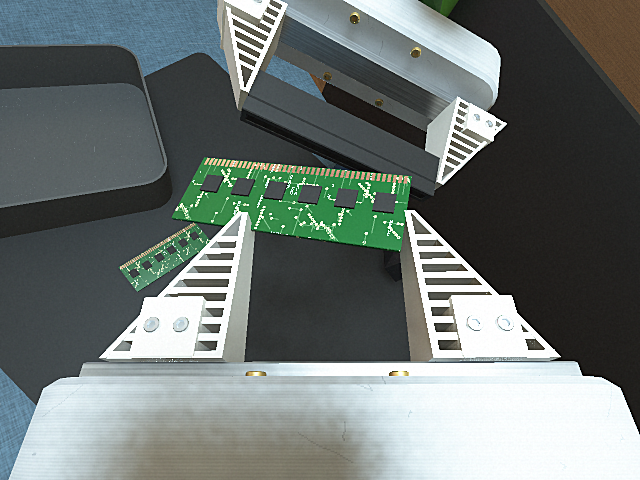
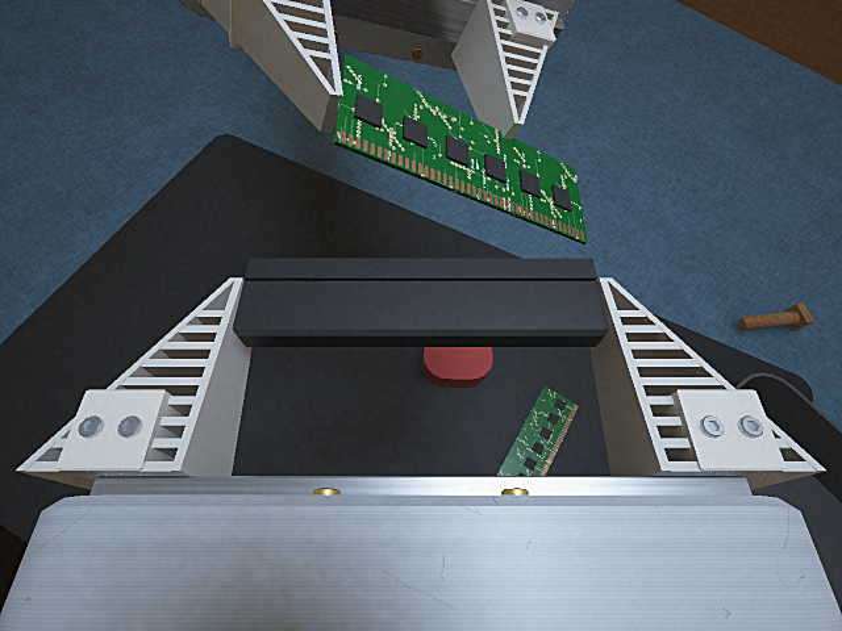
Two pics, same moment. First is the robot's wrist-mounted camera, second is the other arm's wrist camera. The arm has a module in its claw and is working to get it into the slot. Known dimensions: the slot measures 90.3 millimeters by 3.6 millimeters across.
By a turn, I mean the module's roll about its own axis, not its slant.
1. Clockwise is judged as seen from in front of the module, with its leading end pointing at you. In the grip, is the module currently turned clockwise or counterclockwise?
clockwise
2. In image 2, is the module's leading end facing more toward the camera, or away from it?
toward
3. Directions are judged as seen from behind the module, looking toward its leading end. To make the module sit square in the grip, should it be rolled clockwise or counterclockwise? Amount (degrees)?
clockwise, 7°
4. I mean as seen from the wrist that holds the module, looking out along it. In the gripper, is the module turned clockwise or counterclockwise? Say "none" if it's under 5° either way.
counterclockwise
